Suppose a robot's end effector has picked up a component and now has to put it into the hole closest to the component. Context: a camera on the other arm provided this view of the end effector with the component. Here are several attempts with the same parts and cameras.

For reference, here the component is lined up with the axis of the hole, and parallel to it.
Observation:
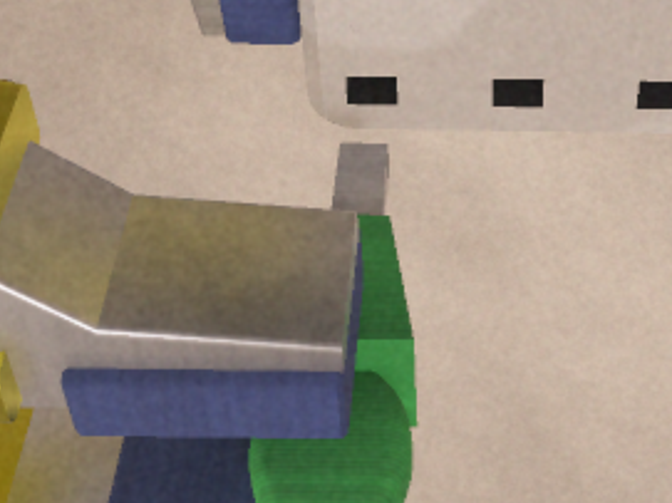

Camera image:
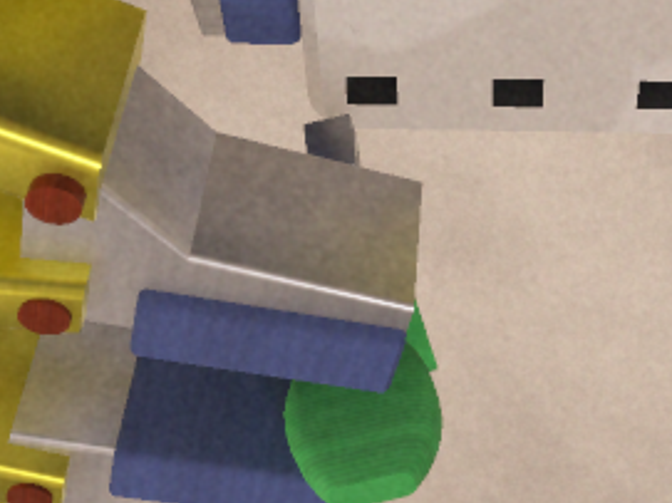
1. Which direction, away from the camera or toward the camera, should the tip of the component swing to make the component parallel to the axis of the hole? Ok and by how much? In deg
Away, 1 degree
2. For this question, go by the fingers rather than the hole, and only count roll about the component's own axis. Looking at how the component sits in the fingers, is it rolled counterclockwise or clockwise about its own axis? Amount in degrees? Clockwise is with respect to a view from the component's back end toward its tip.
Counterclockwise, 23 degrees
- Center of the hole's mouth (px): (371, 90)
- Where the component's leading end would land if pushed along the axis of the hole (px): (334, 102)

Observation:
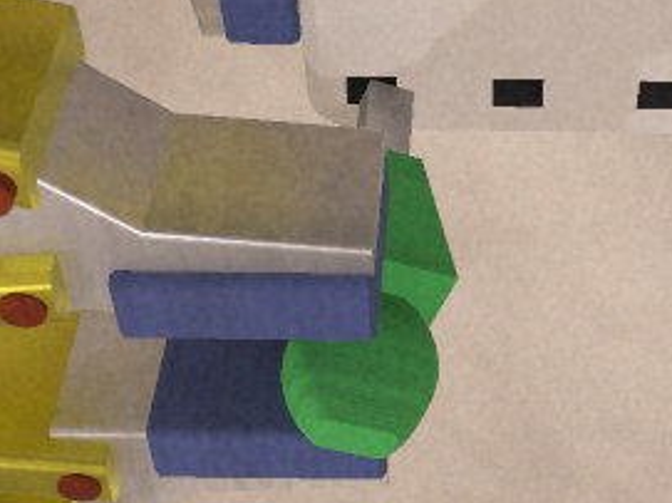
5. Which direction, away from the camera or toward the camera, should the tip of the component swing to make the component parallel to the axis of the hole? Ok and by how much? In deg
0 degrees
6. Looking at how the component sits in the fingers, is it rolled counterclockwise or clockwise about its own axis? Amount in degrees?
Clockwise, 21 degrees
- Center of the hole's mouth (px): (371, 90)
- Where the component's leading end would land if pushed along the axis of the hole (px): (387, 95)
